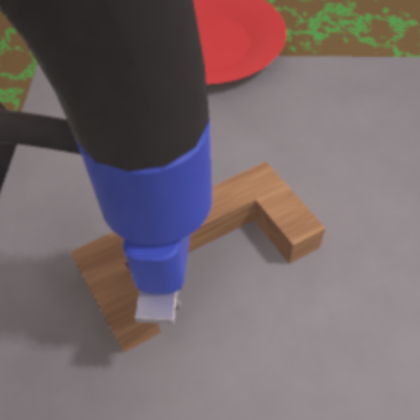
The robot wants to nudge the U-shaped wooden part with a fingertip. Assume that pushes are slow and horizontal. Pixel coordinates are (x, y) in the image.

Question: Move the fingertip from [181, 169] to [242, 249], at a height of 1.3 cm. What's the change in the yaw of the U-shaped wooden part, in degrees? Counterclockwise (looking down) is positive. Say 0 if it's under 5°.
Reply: -39
